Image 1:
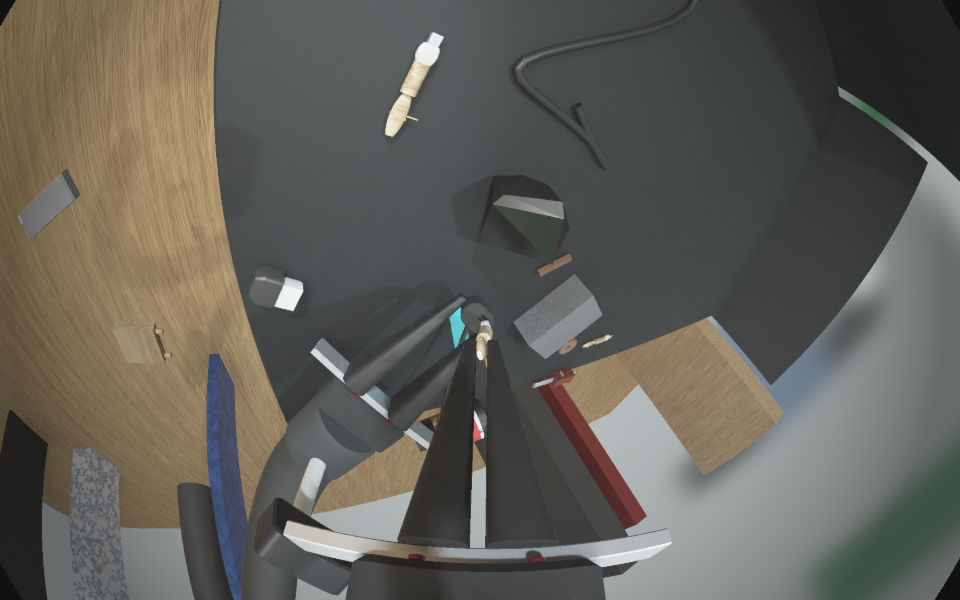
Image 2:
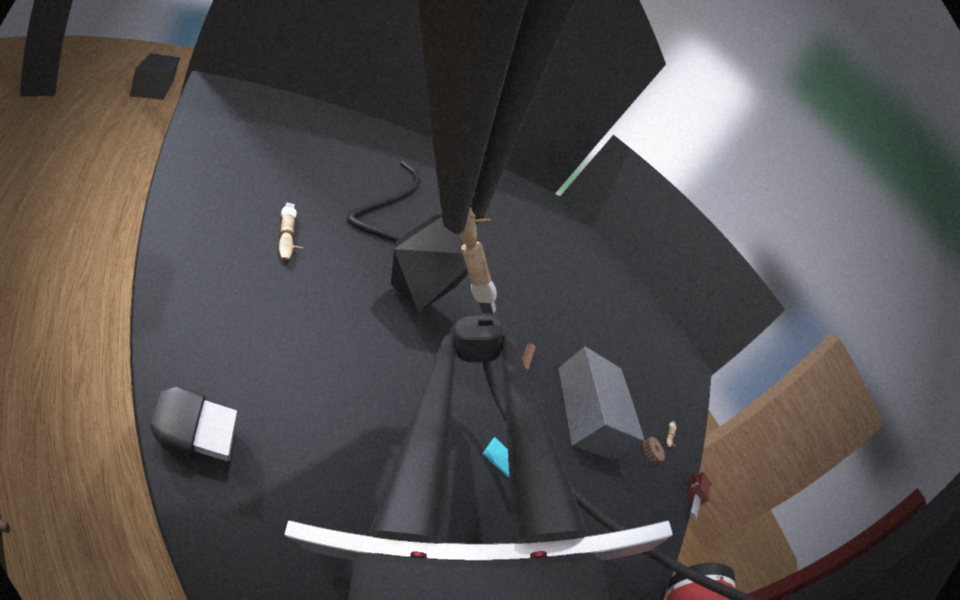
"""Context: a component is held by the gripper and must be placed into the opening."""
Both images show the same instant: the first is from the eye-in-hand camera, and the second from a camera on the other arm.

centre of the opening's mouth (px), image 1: (484, 320)
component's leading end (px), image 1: (487, 325)
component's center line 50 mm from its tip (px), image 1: (481, 348)
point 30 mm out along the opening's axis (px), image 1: (488, 340)
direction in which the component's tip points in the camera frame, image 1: [0.08, -0.15, 0.99]
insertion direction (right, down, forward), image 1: [-0.07, -0.31, 0.95]
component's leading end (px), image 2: (489, 311)
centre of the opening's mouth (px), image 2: (485, 322)
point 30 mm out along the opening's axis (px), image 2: (486, 270)
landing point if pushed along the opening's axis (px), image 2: (488, 321)
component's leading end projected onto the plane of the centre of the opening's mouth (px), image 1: (486, 321)
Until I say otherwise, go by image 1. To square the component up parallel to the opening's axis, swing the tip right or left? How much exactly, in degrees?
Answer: left, 6°
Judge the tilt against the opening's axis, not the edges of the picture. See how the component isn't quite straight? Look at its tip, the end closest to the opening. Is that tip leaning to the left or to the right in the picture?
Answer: Right
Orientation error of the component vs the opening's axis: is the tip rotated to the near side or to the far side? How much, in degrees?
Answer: far side, 12°
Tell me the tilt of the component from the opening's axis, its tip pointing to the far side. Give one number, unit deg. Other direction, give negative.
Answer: 12
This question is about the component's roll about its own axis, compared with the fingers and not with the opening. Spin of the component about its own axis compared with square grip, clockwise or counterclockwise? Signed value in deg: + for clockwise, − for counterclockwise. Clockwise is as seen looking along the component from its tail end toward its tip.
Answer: -17
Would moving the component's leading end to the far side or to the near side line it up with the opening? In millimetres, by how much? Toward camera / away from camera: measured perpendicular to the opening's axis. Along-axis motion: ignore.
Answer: near side, 1 mm
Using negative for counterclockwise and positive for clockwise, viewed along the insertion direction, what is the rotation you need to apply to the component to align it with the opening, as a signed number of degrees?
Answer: -28°
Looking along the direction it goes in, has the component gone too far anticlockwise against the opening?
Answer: No
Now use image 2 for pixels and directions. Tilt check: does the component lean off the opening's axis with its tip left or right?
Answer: right
